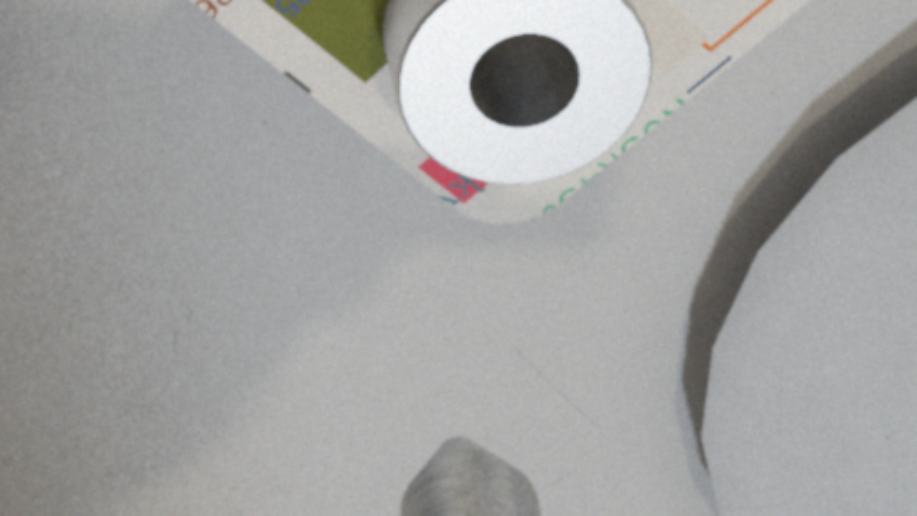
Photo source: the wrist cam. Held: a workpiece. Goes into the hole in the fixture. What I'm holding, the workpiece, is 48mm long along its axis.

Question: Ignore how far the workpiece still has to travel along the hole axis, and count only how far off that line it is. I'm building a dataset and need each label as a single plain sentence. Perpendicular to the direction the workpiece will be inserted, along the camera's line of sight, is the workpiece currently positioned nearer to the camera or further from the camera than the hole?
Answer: It is positioned further from the camera.
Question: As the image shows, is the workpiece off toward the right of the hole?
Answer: No
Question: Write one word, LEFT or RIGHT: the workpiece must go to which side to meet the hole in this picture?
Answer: RIGHT
